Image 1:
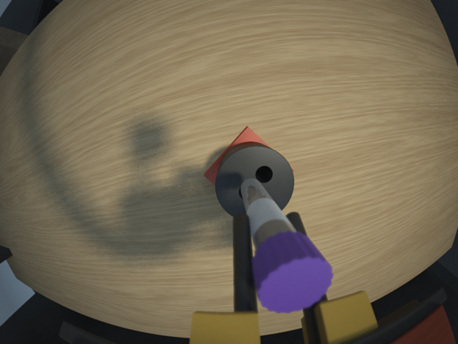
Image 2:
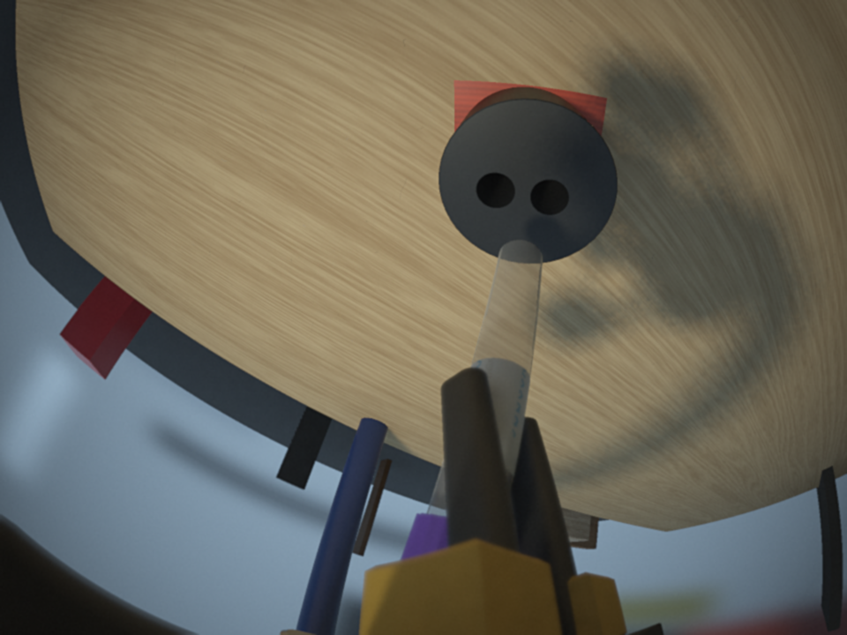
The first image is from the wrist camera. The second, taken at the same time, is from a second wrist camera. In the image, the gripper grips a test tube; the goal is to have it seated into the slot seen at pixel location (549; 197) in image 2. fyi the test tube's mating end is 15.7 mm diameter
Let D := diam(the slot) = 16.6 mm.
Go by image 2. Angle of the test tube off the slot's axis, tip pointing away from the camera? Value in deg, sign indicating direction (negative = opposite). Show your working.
Tip at (520, 256)
50 mm back along its center line: (500, 373)
If it were straight, that would be at (514, 369)
The difference has a component of 5.3 px away from the camera
At about 2.45 px/mm, that's 5.3 / 2.45 = 2.2 mm
Its rear end leans asin(2.2 / 50) = 3° that way, so its tip points towards the camera
Final answer: -3
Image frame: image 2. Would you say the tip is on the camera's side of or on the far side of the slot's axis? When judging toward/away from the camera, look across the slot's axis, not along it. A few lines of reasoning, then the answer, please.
Image 2: tip at (520, 256), slot at (549, 197)
Image 1: tip at (251, 188), slot at (247, 192)
Let g be the gap along the axis, d the offset away from image 2's camera, and s the offset to the right in image 2
s ≈ -12.8 mm
In image 2 it looks 19.1 mm out along the axis: 0.41 g + 0.91 d + 0.1 s = 19.1
In image 1 it looks -2.0 mm out along the axis: 0.36 g - 0.66 d + 0.66 s = -2.0
Solving: g = 32.3 mm, d = 7.8 mm
Final answer: far side
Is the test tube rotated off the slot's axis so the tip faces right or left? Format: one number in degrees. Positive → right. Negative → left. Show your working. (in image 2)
Tip at (520, 256)
50 mm back along its center line: (500, 373)
If it were straight, that would be at (514, 369)
The difference has a component of 15.3 px left
At about 3.92 px/mm, that's 15.3 / 3.92 = 3.9 mm
Its rear end leans asin(3.9 / 50) = 4° that way, so its tip points right
Final answer: 4
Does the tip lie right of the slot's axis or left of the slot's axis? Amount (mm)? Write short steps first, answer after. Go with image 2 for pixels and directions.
Tip at (520, 256), slot at (549, 197)
Gap along the axis ≈ 32.5 mm
Pushed straight in, it lands at (521, 215)
Its miss has a component of 29.7 px left
Scale that way ≈ 2.33 px/mm
Offset = 29.7 / 2.33 = 12.7 mm
Final answer: left, 12.7 mm
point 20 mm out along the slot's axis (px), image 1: (249, 200)
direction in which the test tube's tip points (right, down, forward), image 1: [0.00, -0.15, 0.99]
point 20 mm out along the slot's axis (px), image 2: (553, 219)
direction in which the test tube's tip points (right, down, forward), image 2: [0.30, -0.71, 0.63]
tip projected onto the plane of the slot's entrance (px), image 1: (247, 176)
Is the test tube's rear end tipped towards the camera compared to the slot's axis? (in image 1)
yes
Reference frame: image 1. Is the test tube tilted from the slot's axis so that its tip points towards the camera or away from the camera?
away
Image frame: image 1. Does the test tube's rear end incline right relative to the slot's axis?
yes
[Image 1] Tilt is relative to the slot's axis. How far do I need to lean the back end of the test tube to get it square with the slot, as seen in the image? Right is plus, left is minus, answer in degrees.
-2°
